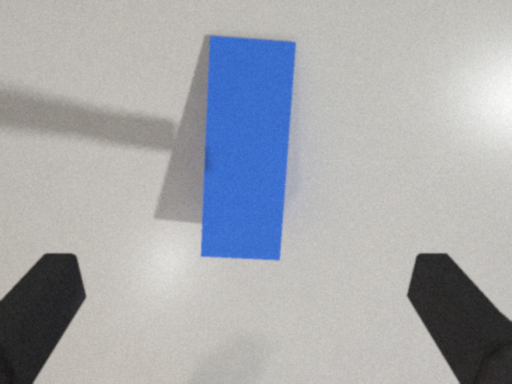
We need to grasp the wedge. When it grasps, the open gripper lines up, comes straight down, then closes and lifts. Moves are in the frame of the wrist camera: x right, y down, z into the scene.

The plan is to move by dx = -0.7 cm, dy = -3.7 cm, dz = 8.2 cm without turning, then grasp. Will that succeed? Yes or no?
Yes

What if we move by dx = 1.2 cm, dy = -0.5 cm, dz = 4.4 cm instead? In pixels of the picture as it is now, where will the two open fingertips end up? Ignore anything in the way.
[161, 240] and [391, 240]

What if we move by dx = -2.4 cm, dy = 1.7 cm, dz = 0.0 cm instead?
[0, 334] and [329, 332]

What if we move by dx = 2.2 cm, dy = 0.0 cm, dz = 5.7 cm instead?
[192, 246] and [404, 246]

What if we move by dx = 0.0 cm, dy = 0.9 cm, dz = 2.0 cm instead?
[110, 286] and [385, 286]

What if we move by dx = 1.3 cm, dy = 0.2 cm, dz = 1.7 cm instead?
[144, 269] and [426, 269]

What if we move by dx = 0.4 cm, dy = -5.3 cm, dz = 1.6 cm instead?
[119, 109] and [402, 112]
